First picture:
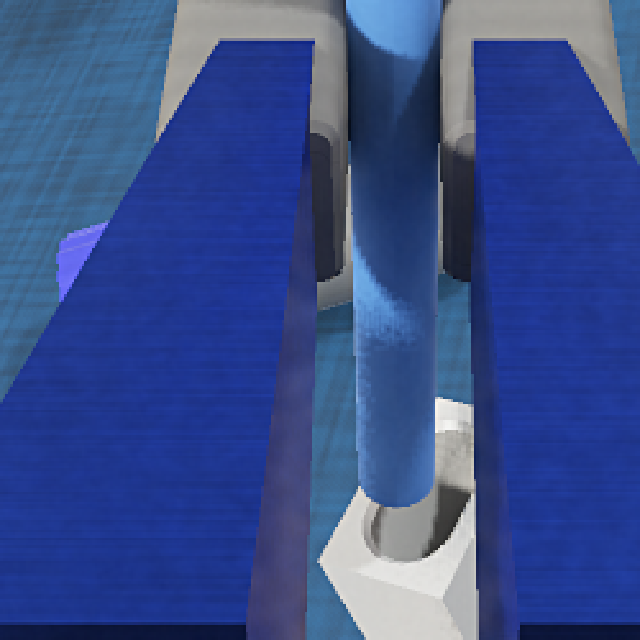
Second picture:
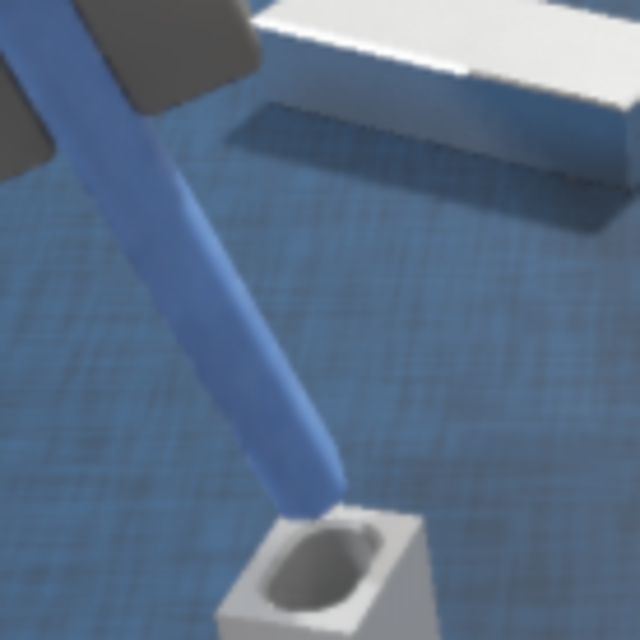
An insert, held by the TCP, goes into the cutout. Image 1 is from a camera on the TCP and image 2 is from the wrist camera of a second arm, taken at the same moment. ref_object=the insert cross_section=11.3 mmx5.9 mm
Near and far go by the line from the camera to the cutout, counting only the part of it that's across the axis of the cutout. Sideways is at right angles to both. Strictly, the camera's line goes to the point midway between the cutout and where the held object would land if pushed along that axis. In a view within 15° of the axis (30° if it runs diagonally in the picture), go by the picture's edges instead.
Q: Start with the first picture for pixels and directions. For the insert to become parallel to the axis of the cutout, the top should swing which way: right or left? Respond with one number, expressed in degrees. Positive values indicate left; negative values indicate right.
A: 17

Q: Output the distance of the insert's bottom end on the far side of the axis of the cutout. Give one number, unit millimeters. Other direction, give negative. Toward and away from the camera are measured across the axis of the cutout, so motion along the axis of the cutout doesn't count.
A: -1.1

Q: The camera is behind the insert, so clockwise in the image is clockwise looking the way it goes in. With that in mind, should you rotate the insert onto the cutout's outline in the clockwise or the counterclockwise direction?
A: Rotate it in the clockwise direction.

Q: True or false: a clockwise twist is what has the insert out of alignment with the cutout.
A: False

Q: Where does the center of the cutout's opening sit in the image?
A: (426, 489)

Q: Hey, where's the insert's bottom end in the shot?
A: (396, 452)

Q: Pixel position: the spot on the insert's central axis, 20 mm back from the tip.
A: (395, 277)

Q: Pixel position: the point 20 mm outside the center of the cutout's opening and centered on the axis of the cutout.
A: (346, 335)

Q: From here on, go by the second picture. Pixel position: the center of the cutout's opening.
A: (321, 564)

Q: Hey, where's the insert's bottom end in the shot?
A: (311, 484)

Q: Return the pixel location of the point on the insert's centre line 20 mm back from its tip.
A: (196, 288)

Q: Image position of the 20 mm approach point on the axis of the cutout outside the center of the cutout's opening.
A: (286, 352)

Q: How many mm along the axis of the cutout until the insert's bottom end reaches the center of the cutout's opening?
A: 6.9 mm

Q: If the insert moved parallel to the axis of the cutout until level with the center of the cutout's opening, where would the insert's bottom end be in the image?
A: (322, 555)

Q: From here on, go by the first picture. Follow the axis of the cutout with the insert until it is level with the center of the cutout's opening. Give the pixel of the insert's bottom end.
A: (423, 503)
